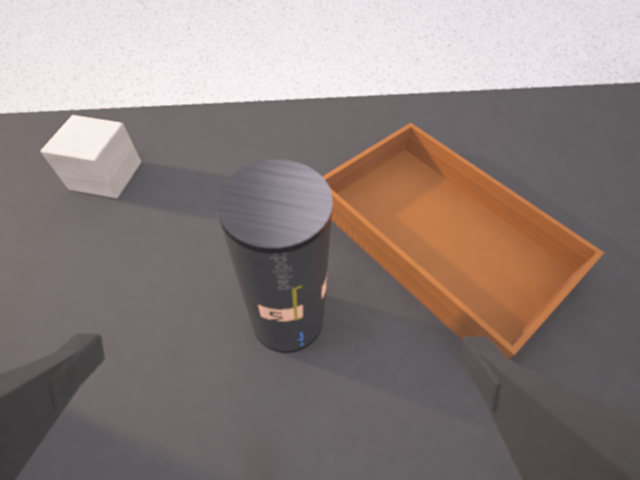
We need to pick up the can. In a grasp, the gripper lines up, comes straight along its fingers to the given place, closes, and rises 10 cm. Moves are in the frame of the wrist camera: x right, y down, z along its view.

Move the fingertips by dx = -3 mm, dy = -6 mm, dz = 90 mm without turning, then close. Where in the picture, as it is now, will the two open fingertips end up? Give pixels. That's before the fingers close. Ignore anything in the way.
(192, 289) and (393, 291)

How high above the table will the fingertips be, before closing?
85 mm

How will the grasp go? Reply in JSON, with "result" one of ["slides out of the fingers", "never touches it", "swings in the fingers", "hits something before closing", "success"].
{"result": "slides out of the fingers"}
